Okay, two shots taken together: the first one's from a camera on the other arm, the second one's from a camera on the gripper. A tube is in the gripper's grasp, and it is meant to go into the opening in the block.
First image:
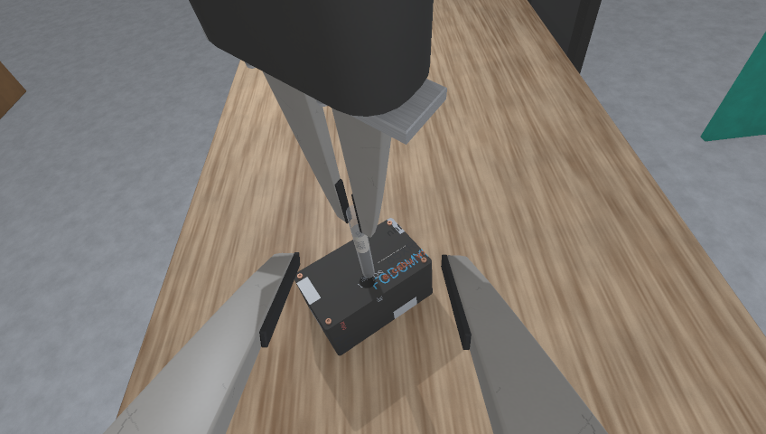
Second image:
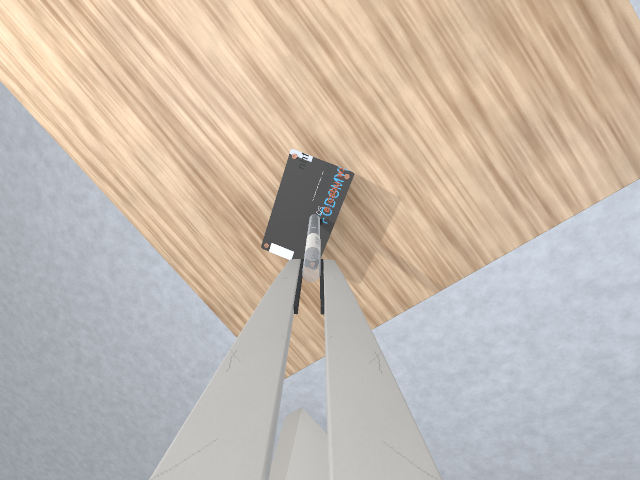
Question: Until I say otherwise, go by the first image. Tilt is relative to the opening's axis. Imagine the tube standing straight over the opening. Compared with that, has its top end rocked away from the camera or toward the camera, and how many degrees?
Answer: Toward the camera, 11 degrees.

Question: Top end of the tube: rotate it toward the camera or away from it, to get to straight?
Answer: Away

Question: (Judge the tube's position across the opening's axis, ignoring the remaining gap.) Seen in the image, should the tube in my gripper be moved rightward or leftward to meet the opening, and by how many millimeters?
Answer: Leftward, 2.9 mm

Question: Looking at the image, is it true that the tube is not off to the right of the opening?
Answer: No

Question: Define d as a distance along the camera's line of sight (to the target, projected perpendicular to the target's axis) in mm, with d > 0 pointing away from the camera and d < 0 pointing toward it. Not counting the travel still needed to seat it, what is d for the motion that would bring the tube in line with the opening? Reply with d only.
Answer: -2.2

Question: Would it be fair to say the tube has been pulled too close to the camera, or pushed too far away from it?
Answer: pushed
